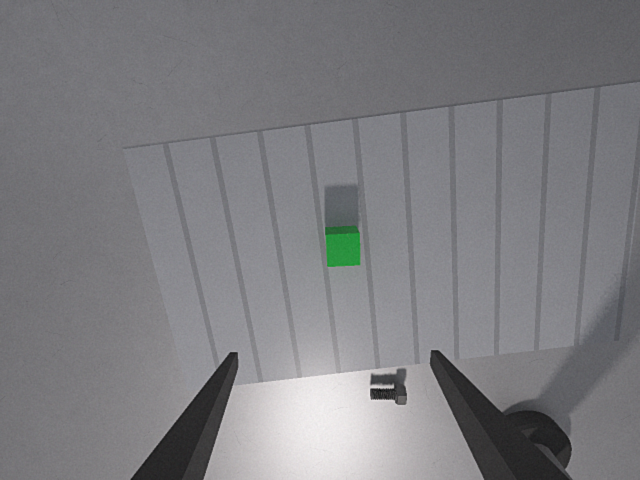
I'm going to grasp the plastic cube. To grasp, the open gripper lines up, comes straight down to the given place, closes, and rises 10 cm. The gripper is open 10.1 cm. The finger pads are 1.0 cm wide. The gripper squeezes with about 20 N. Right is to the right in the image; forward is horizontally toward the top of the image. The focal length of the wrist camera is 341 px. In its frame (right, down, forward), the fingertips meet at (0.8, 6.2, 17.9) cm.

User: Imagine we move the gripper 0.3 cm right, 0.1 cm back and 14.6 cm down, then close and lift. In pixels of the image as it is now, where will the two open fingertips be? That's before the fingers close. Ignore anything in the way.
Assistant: (275, 266) and (382, 265)

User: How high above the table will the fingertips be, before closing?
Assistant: 1.1 cm

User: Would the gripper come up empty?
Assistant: Yes

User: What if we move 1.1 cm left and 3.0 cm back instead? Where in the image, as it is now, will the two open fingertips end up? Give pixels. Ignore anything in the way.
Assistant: (222, 406) and (406, 404)

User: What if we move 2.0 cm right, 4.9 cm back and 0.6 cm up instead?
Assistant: (277, 443) and (461, 441)

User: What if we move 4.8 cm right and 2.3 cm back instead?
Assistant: (329, 395) and (513, 393)

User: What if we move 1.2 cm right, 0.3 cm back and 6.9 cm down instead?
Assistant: (276, 305) and (416, 304)
